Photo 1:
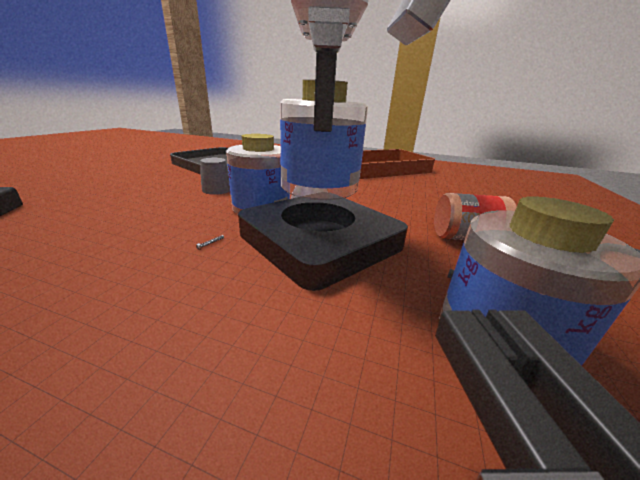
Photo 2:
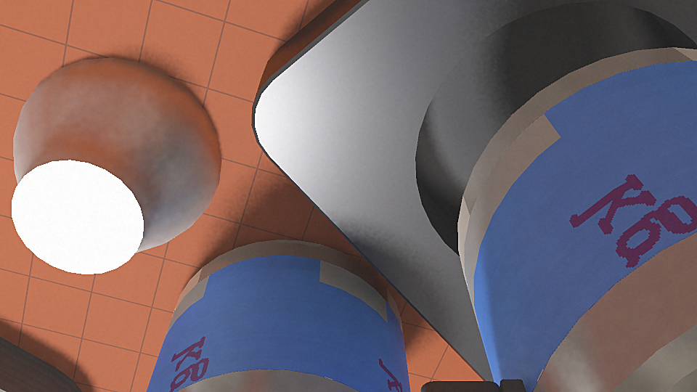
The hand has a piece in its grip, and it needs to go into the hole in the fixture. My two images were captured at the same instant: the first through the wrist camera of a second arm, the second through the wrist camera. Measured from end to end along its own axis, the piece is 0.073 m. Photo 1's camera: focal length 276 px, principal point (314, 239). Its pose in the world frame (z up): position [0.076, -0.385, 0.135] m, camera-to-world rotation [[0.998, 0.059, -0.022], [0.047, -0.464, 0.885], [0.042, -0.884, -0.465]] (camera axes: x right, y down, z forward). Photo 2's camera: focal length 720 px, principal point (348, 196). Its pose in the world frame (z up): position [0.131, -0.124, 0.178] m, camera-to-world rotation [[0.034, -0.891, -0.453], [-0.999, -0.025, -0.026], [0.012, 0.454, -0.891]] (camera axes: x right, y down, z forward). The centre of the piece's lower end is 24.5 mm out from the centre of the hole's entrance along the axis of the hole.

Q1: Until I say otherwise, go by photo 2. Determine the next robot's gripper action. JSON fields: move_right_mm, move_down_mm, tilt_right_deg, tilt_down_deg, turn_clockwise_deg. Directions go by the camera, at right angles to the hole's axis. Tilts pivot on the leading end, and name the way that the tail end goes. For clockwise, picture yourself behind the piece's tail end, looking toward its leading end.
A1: {"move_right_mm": -3.6, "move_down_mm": -0.2, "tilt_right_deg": 0, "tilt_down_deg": 0, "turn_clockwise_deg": 0}
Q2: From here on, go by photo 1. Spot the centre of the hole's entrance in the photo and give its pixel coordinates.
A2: (318, 215)
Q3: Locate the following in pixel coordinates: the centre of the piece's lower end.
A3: (319, 187)
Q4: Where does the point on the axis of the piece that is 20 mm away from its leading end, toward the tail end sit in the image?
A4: (320, 162)
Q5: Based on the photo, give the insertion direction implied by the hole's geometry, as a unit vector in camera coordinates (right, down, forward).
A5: [-0.04, 0.88, 0.47]
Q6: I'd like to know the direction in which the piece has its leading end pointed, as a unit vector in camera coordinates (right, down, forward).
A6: [-0.04, 0.88, 0.47]
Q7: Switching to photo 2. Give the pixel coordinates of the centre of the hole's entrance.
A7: (569, 157)
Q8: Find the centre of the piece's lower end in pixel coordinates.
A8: (630, 216)
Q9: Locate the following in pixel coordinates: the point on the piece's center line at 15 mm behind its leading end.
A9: (666, 264)
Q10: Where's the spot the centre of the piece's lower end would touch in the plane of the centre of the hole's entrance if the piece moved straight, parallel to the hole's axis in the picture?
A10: (586, 158)
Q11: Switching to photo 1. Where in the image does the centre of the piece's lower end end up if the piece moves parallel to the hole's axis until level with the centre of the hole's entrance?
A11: (318, 216)
